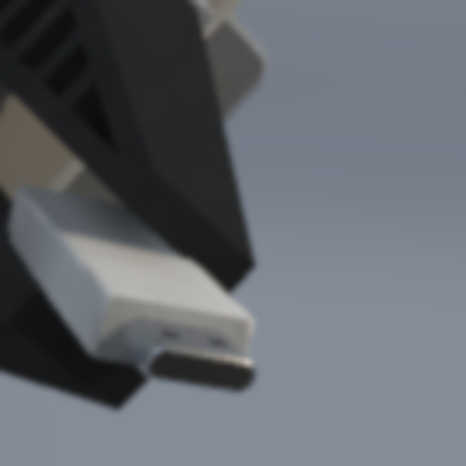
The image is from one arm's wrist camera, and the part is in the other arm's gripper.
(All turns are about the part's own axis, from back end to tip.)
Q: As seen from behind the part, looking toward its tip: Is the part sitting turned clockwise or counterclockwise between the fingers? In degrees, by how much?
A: 30 degrees clockwise
